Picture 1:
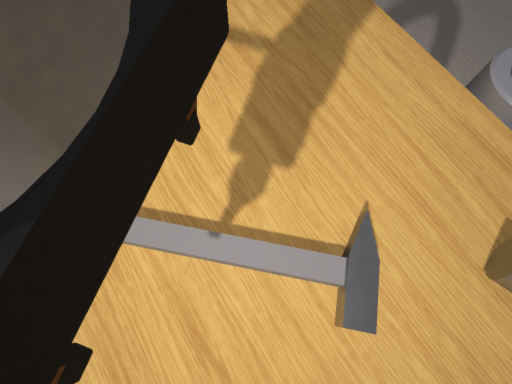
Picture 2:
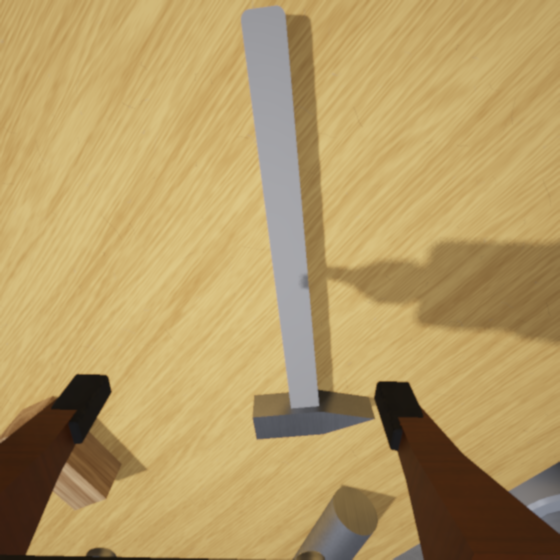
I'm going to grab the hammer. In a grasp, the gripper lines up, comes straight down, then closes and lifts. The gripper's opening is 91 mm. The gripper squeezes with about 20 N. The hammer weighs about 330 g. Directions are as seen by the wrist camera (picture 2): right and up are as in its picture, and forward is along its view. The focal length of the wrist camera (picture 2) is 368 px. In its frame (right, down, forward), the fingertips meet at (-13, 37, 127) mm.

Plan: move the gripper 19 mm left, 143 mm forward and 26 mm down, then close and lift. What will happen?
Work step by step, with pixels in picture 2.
Open fingertips: (175, 363) and (299, 366)
Their height above the table: 4 mm
Way in: a finger hits the hammer at (301, 383).
Answer: A finger hits the hammer on the way in.
